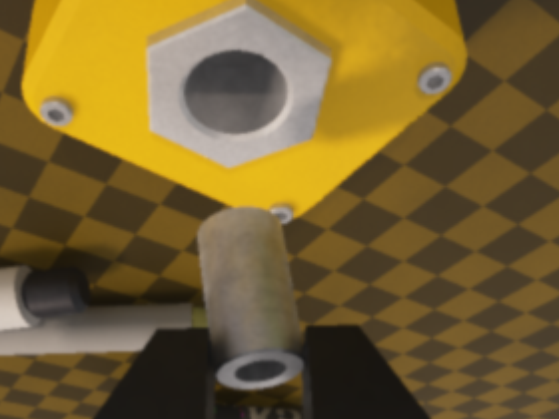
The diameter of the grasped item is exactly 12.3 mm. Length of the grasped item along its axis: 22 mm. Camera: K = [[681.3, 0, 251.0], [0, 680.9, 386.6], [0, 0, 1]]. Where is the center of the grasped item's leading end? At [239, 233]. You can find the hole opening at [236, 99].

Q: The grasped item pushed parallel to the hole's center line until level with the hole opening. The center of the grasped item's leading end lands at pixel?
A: [237, 152]
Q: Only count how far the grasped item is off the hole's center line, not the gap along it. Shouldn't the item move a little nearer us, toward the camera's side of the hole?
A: Yes
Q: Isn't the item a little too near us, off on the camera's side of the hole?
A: No
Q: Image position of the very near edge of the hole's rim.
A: [234, 54]
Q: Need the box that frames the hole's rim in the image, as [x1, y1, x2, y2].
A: [184, 54, 288, 137]
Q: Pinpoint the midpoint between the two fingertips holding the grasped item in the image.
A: [257, 346]
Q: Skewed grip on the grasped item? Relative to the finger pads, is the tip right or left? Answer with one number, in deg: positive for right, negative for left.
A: -7
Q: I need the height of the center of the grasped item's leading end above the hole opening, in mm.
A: 15.2 mm
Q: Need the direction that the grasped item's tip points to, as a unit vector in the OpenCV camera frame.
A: [-0.13, -0.92, 0.38]
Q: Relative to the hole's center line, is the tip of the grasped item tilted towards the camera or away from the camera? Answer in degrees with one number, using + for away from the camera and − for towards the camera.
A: -2
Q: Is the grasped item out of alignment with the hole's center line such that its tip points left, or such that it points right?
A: left
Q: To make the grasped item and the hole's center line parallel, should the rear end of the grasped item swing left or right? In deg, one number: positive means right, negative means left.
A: -6
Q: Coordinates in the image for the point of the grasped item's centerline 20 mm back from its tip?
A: [258, 357]
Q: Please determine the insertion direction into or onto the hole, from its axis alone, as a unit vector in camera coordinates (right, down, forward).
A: [-0.03, -0.91, 0.42]
